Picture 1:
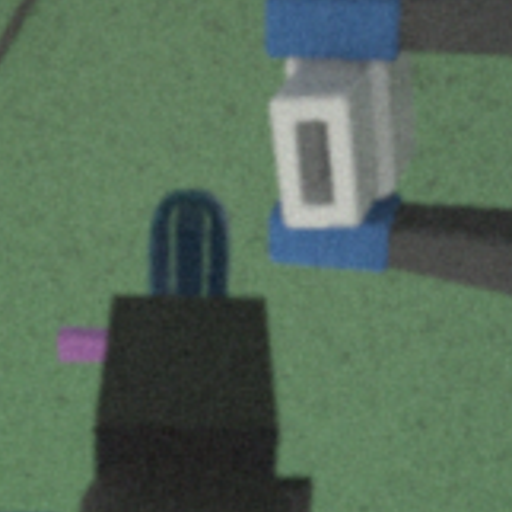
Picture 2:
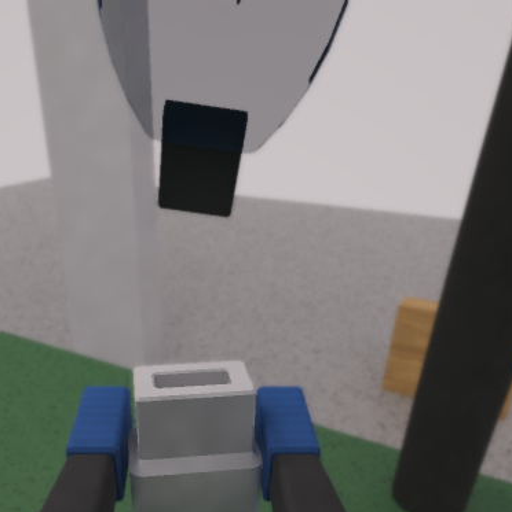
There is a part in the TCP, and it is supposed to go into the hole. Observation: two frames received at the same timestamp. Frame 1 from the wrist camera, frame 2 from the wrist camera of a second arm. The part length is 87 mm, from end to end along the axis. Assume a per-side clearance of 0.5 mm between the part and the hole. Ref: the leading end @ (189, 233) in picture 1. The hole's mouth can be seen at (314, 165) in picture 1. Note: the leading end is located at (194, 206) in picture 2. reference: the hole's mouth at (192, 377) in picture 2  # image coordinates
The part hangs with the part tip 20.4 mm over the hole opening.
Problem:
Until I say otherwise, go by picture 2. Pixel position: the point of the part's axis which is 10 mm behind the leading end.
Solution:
(204, 126)
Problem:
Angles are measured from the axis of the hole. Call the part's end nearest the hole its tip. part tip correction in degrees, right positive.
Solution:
6
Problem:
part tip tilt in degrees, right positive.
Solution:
-6
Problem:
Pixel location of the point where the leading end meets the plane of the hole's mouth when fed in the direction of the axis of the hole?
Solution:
(195, 352)
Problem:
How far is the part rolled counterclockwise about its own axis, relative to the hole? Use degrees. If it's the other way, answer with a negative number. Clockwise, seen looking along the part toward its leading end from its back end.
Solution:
-10
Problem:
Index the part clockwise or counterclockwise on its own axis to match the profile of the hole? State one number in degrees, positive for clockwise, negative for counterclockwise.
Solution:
-10
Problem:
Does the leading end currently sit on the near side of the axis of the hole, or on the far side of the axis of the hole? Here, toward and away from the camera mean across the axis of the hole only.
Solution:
far side
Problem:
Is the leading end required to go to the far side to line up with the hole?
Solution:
no
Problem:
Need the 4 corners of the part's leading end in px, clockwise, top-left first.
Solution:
(161, 195), (229, 205), (228, 217), (159, 208)
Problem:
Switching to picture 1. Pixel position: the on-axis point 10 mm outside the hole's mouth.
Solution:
(288, 202)
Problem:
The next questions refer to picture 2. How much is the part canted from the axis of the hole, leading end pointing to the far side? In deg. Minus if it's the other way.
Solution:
21
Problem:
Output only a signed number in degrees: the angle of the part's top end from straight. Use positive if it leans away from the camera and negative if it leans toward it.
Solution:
-21
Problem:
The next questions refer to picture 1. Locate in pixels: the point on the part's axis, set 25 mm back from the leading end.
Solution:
(187, 331)
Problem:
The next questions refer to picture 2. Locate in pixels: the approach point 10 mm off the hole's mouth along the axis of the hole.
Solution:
(191, 307)
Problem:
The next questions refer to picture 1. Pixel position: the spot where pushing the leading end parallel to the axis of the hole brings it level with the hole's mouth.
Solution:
(251, 155)
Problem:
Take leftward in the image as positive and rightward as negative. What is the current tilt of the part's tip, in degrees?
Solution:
20°
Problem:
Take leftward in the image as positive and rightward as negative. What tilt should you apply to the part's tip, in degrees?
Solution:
-20°
